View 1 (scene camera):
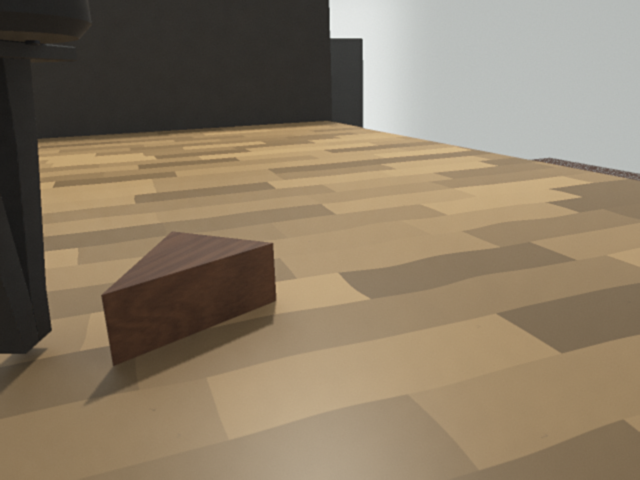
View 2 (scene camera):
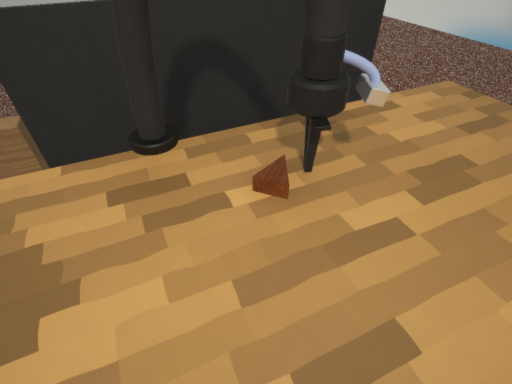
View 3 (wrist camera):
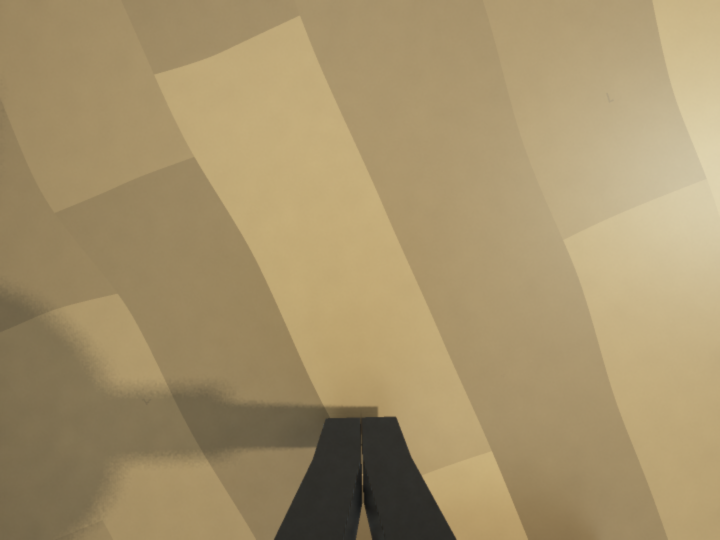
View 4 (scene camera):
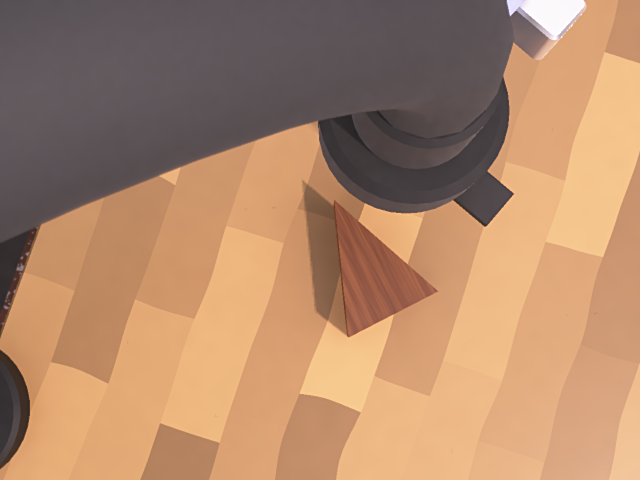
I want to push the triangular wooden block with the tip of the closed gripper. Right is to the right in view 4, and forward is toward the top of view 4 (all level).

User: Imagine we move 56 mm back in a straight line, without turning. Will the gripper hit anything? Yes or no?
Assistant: Yes
